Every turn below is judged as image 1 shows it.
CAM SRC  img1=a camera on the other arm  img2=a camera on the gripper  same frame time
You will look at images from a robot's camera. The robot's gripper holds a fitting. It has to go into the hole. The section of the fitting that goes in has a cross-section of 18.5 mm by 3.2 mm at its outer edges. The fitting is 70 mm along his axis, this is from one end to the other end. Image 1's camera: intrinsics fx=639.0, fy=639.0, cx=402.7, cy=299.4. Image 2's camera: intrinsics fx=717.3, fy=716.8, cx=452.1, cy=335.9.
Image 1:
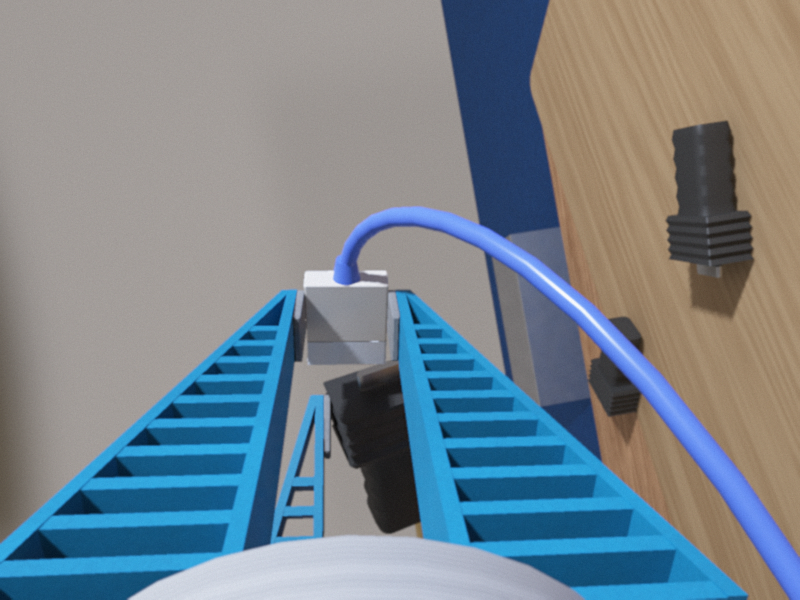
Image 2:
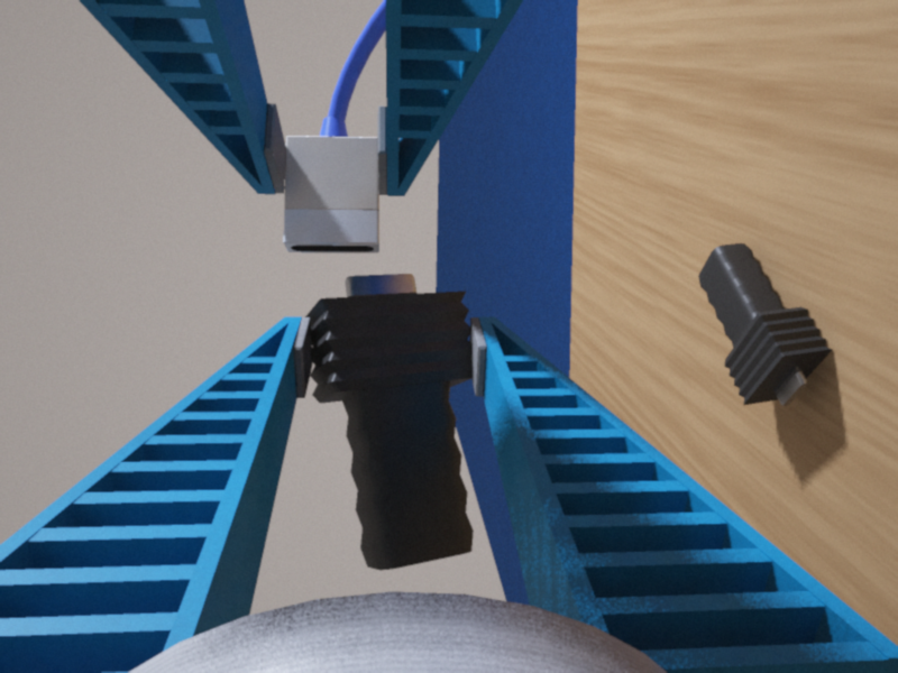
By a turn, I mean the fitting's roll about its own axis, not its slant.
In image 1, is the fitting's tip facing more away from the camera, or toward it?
toward
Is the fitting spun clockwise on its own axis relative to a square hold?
no
